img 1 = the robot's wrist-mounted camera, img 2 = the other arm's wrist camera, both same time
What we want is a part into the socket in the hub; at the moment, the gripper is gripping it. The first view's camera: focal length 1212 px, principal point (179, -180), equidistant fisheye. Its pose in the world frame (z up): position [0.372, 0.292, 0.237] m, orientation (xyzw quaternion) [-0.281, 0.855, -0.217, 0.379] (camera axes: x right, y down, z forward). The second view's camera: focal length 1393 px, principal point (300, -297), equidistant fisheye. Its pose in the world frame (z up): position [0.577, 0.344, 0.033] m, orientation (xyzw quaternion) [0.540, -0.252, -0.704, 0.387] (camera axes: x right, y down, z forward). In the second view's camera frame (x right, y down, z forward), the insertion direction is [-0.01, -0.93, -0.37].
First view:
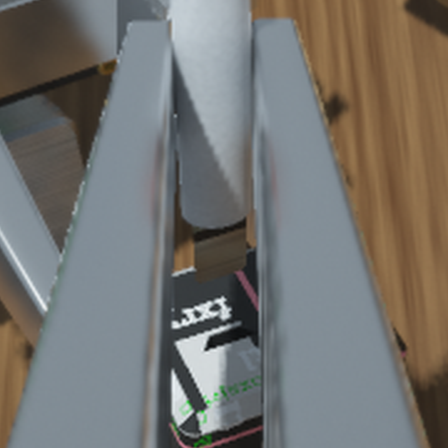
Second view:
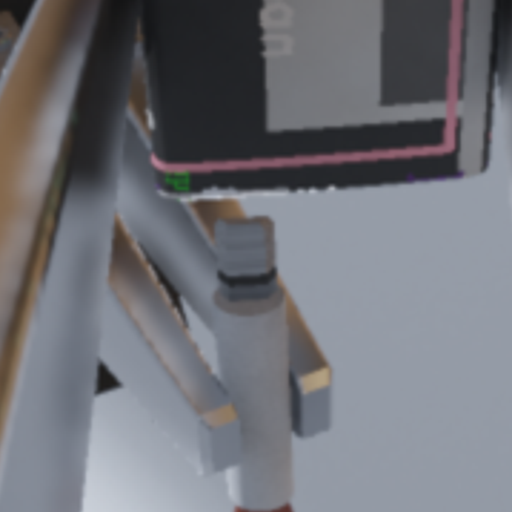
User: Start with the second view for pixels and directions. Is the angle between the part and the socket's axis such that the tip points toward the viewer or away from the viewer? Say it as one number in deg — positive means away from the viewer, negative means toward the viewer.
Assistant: 6

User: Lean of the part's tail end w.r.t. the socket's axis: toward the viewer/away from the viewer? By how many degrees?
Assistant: 6° toward

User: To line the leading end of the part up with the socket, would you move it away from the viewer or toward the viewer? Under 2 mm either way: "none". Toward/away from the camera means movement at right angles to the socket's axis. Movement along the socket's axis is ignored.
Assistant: none
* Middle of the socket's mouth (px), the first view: (228, 336)
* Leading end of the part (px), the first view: (218, 273)
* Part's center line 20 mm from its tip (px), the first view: (215, 144)
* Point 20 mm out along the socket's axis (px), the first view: (231, 236)
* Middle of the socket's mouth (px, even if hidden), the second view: (259, 116)
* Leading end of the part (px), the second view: (244, 220)
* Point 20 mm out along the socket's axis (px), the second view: (264, 257)
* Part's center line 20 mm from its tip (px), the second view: (252, 355)
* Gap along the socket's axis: 15.3 mm
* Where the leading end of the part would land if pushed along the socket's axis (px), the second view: (238, 110)
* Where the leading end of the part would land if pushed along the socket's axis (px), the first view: (217, 347)

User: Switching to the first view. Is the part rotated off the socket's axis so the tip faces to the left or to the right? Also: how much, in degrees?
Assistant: 2° right

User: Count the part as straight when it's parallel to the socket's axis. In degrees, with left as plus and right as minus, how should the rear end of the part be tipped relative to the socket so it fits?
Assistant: -2°
